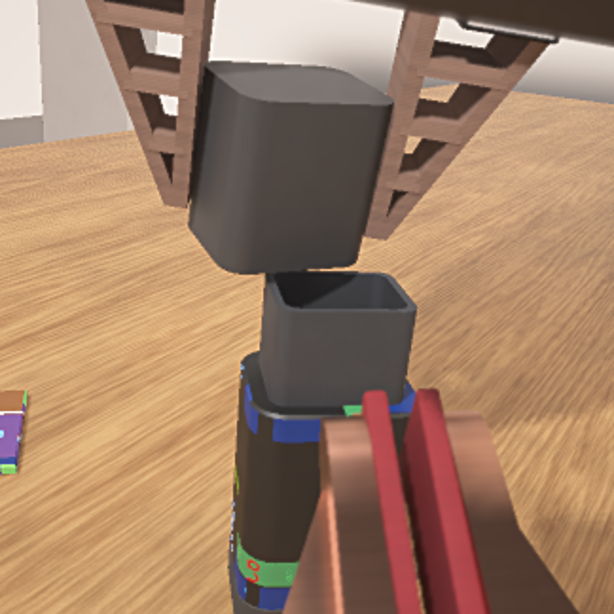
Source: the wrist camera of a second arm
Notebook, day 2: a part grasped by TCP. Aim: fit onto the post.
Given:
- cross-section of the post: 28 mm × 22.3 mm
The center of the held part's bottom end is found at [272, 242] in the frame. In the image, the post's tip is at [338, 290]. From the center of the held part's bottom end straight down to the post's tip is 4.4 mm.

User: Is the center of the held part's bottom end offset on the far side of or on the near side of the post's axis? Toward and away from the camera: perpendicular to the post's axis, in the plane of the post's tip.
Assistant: Far side
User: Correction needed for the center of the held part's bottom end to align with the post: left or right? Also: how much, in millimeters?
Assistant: 15 mm right
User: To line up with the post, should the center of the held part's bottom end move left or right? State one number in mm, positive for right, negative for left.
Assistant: +15
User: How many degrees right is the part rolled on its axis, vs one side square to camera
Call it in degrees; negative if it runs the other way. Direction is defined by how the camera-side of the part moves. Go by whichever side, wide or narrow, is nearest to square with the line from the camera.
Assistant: +28
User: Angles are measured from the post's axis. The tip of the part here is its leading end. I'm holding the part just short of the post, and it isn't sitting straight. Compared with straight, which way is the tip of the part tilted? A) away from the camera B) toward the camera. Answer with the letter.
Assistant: A
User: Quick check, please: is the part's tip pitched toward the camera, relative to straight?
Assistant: No
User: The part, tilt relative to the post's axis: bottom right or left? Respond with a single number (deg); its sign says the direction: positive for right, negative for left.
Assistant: -5
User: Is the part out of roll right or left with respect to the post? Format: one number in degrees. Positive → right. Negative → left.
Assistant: +17
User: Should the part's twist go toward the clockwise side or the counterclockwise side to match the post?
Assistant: clockwise
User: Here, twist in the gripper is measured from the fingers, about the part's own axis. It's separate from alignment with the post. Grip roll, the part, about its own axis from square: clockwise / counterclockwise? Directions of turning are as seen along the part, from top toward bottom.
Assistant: Counterclockwise
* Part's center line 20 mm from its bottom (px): [286, 154]
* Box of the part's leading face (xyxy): [180, 213, 366, 277]
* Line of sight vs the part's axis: 65°
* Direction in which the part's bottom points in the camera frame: [-0.15, 0.85, 0.51]
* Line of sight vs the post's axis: 69°
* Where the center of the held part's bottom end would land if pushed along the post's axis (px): [270, 261]
